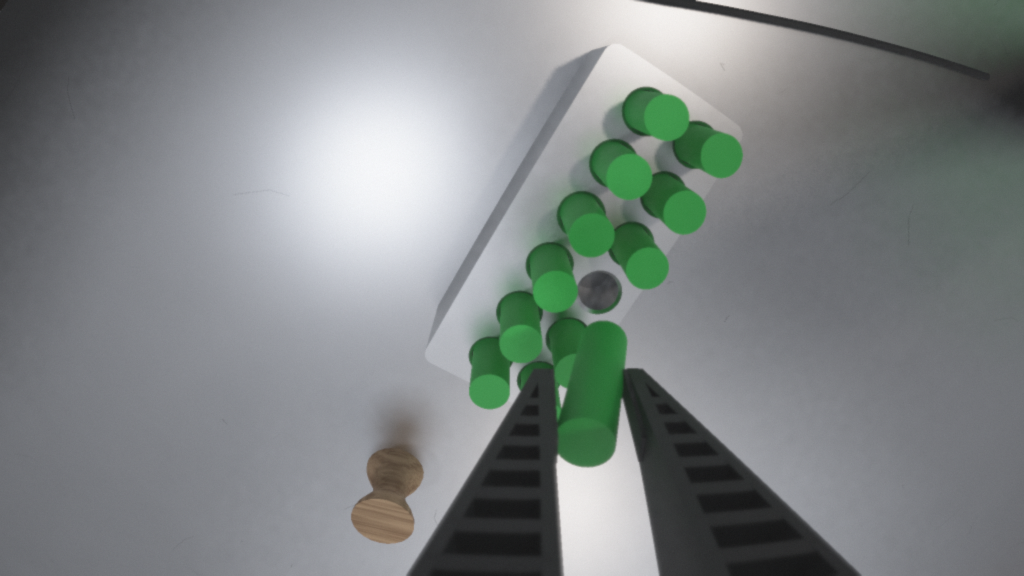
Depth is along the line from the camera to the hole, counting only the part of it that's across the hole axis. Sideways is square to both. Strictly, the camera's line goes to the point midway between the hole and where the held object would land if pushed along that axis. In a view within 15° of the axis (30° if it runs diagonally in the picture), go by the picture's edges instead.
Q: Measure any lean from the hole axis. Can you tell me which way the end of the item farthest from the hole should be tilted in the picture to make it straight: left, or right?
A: Right
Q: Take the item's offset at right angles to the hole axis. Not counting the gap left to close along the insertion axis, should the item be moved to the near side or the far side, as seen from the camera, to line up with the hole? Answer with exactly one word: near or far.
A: far
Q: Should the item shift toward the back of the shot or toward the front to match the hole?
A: Toward the back
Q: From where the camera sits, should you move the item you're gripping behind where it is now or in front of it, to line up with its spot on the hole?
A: Behind
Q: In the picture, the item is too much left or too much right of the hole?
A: Too much left
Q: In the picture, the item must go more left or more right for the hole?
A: More right
